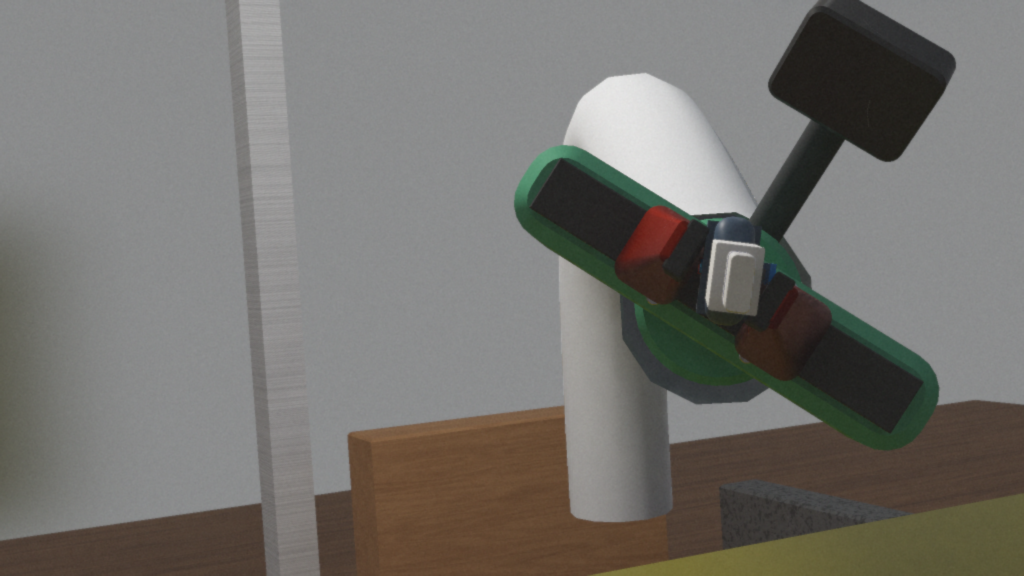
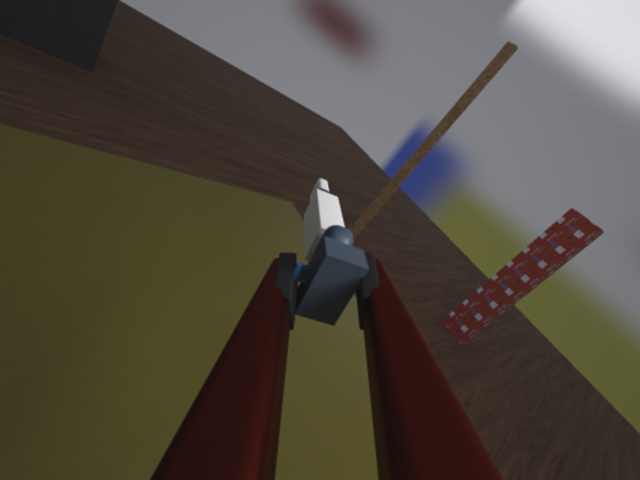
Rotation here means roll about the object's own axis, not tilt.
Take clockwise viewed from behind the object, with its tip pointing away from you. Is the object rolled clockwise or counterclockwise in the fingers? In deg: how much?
clockwise, 25 degrees
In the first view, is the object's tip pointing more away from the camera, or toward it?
toward
